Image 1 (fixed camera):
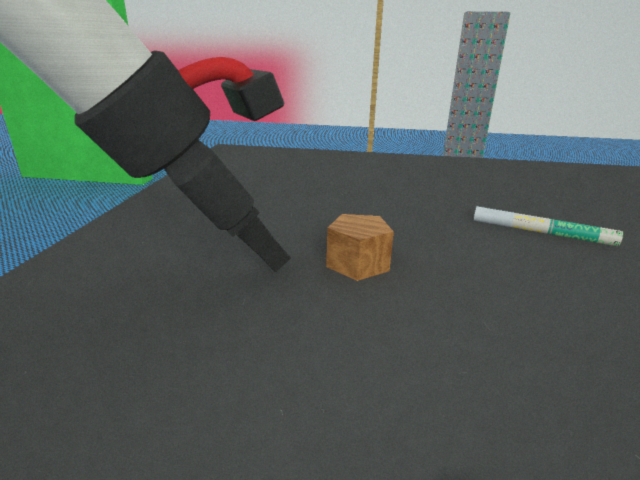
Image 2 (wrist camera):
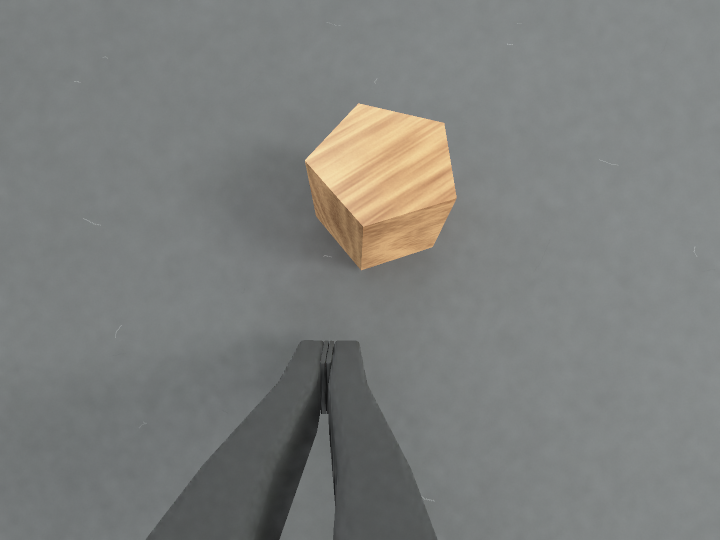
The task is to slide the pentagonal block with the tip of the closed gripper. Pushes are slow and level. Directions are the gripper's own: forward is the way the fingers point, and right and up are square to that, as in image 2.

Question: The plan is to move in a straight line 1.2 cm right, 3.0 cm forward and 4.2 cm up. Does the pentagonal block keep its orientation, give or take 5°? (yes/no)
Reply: yes

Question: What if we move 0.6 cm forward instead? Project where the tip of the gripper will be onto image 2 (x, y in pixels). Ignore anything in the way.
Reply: (332, 356)

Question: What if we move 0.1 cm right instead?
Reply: (331, 363)
